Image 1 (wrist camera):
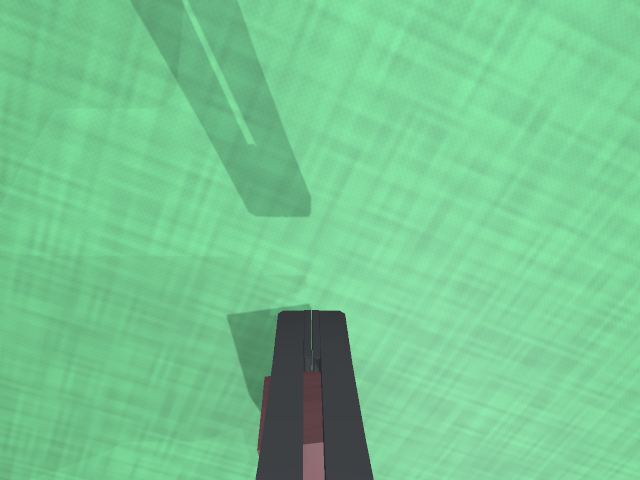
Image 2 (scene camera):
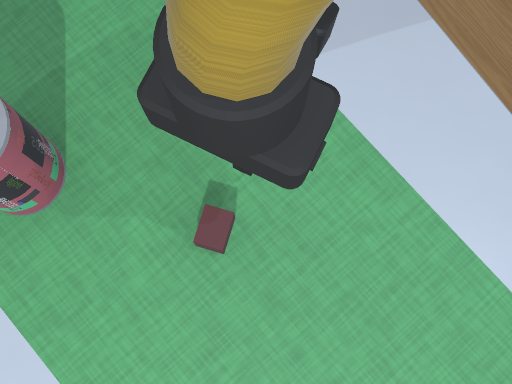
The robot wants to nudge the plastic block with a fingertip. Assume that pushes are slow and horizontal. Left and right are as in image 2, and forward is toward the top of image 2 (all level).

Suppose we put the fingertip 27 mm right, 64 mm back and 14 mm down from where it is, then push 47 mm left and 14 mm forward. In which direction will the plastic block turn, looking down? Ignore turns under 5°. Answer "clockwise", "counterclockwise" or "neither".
clockwise
